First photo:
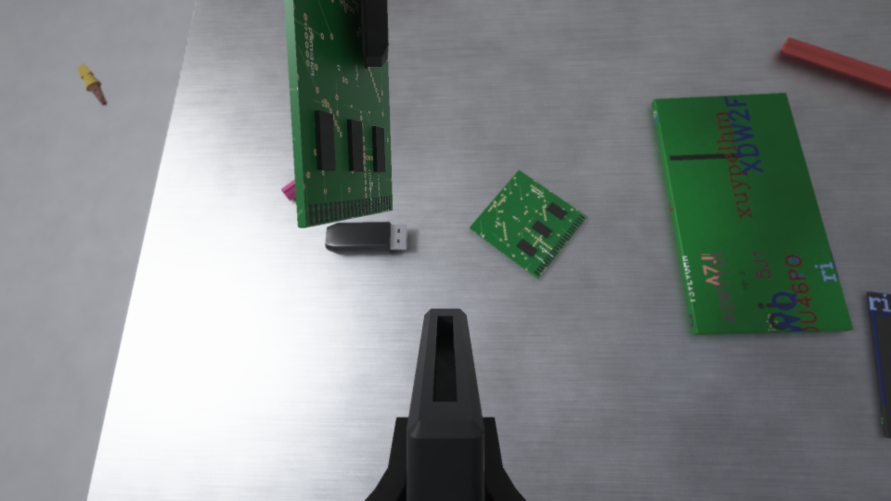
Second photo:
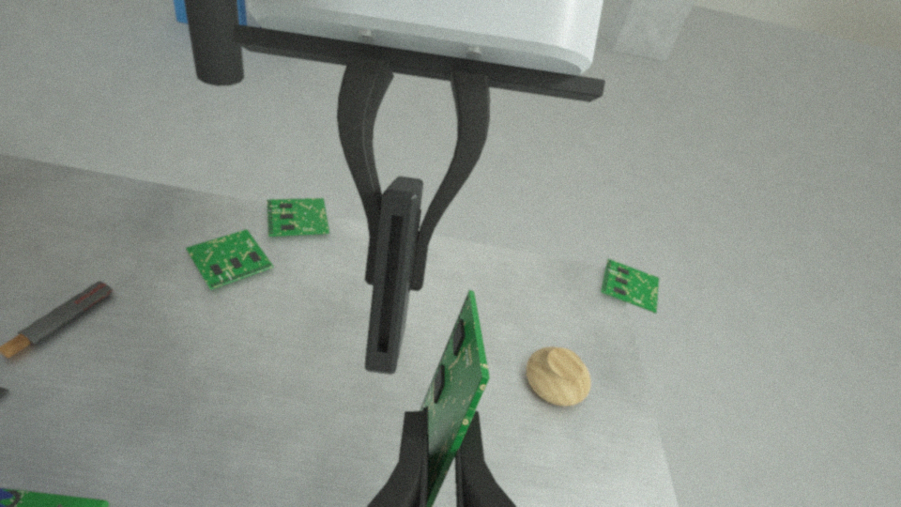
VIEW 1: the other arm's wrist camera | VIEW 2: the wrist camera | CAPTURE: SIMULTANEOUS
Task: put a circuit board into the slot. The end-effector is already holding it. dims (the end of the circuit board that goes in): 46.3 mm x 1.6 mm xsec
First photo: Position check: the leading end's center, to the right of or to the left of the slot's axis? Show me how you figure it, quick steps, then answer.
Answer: Leading end at (355, 217), slot at (445, 348)
Gap along the axis ≈ 26.0 mm
Pushed straight in, it lands at (358, 332)
Its miss has a component of 86.6 px to the left
Scale that way ≈ 4.66 px/mm
Offset = 86.6 / 4.66 = 18.6 mm
=> left

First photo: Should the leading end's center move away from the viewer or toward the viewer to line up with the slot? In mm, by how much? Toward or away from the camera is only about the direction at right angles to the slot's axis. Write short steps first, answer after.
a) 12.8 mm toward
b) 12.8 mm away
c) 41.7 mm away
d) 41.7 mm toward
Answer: The first photo: leading end at (355, 217), slot at (445, 348)
The second photo: leading end at (442, 360), slot at (389, 286)
Let g be the gap along the axis, d the offset away from the first photo's camera, and s the offset to the right in the first photo
s ≈ -18.6 mm
In the first photo it looks 28.2 mm out along the axis: 0.94 g + 0.33 d + 0.03 s = 28.2
In the second photo it looks 15.1 mm out along the axis: 0.35 g + 0.89 d + 0.29 s = 15.1
Solving: g = 26.1 mm, d = 12.8 mm
=> a

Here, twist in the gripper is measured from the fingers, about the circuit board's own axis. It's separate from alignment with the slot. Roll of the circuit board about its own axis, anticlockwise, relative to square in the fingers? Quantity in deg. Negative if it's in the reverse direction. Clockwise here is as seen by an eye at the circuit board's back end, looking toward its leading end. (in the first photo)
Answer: -20

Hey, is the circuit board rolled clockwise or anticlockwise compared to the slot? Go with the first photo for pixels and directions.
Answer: clockwise

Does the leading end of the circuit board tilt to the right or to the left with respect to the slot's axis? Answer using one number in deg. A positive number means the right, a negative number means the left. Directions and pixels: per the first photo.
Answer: 1

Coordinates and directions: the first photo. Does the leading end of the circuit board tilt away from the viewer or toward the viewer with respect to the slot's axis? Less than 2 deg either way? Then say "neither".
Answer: neither
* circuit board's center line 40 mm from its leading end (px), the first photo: (346, 25)
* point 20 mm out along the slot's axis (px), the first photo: (445, 251)
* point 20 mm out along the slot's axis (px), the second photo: (381, 309)
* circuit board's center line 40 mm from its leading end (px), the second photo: (442, 450)
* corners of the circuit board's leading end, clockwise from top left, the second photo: (468, 290), (473, 292), (418, 425), (413, 424)
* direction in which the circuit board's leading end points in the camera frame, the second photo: [-0.02, -0.27, 0.96]
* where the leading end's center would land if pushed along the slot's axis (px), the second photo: (443, 324)

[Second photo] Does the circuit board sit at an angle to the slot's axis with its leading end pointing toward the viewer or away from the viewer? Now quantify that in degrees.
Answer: 0 deg
